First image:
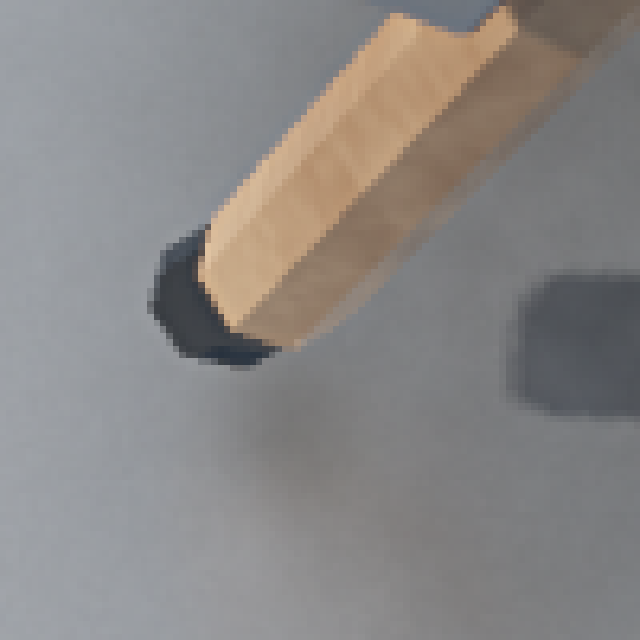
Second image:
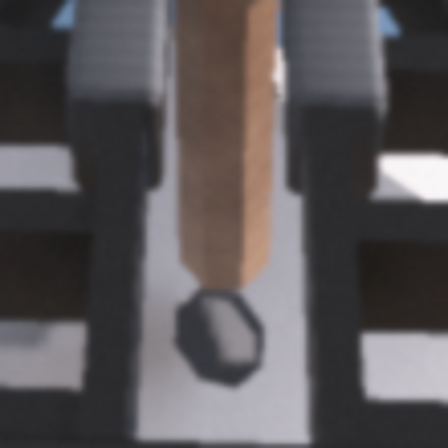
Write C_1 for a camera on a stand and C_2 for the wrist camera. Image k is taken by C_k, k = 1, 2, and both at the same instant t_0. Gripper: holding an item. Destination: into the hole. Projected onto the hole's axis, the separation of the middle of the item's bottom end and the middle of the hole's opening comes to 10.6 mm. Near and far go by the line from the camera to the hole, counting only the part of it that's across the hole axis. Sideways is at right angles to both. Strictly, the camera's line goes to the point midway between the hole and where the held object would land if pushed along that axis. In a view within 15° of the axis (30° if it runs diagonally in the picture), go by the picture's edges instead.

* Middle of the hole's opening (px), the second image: (219, 334)
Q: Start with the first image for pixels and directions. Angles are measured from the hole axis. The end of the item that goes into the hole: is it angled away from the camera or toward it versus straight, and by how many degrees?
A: Away from the camera, 5°
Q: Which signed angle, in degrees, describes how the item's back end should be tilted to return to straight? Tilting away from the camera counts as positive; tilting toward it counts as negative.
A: +5°
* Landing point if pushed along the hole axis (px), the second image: (190, 294)
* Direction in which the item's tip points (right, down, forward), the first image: [-0.34, 0.40, 0.85]
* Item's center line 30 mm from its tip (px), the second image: (225, 71)
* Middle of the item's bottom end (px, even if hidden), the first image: (273, 275)
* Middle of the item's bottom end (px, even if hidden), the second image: (224, 246)
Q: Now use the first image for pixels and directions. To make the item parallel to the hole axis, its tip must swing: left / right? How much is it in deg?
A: Right, 19 degrees
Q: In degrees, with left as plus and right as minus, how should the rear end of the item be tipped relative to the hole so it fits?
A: +19°
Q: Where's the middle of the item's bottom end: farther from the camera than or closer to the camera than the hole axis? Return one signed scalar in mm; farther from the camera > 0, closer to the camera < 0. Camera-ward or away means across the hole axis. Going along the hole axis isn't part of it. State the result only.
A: -4
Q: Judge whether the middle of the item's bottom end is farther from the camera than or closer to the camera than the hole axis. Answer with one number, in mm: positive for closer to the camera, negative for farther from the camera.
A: 4
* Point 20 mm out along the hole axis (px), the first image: (229, 143)
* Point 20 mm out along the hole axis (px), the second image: (287, 242)
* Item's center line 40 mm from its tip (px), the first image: (524, 9)
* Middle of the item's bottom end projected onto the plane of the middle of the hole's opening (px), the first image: (273, 350)
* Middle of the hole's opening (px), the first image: (231, 293)
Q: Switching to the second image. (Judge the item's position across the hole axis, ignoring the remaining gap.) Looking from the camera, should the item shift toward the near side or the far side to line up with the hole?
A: Near side
